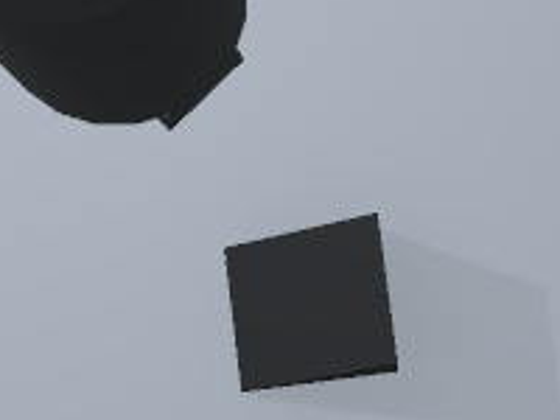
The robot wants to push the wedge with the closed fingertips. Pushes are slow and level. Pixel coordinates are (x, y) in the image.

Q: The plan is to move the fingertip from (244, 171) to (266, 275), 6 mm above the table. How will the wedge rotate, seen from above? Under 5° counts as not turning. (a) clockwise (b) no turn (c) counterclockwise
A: c

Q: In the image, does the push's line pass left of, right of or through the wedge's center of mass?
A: Left of it

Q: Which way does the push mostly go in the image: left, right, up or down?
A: down
